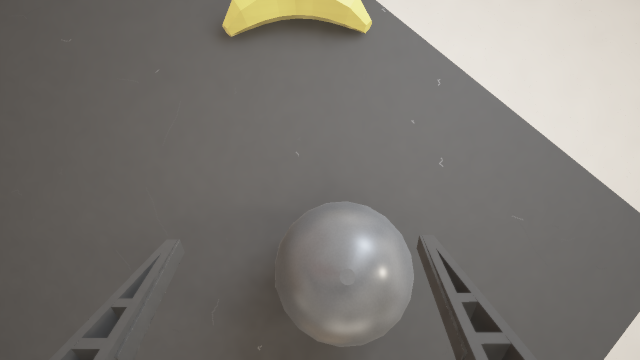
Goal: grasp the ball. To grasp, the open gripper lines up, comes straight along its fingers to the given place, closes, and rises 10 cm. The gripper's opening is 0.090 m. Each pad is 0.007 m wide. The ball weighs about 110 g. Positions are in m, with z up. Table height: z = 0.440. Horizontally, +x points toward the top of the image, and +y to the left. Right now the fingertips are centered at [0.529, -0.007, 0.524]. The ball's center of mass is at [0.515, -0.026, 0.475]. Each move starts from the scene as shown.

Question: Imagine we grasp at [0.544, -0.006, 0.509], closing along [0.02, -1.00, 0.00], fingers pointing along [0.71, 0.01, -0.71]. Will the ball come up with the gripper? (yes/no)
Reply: no

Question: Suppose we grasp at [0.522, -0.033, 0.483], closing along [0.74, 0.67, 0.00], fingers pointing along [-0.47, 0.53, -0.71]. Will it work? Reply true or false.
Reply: true
